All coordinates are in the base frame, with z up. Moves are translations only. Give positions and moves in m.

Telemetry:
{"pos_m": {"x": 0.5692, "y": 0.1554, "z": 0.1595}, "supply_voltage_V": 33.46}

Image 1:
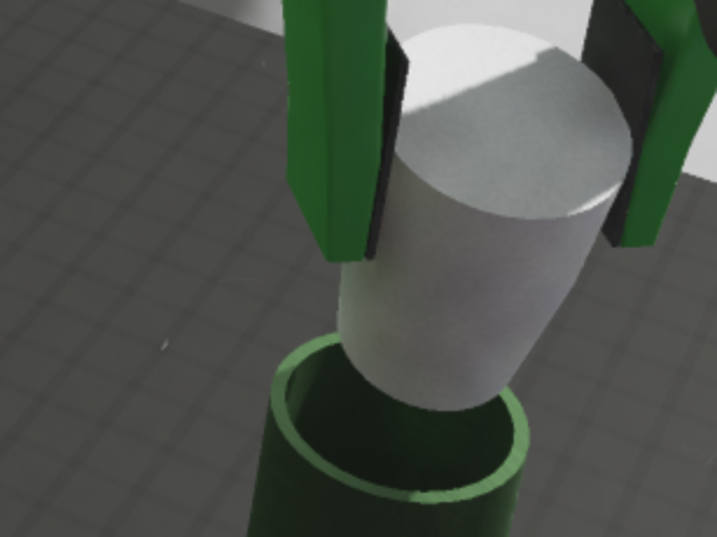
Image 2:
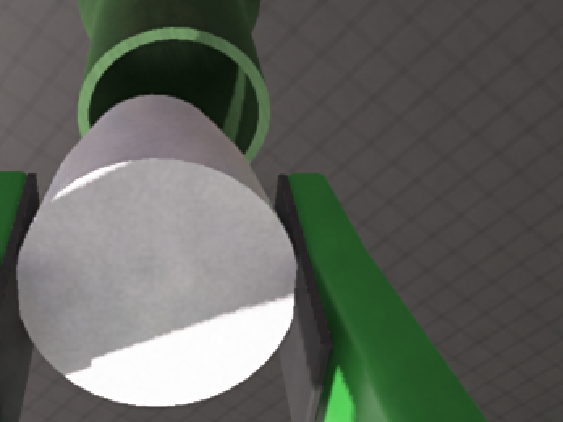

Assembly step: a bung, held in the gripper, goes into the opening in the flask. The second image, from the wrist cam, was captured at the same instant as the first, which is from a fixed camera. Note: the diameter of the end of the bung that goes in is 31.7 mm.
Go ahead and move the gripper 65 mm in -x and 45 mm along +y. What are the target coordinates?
{"x": 0.5042, "y": 0.2004, "z": 0.1595}
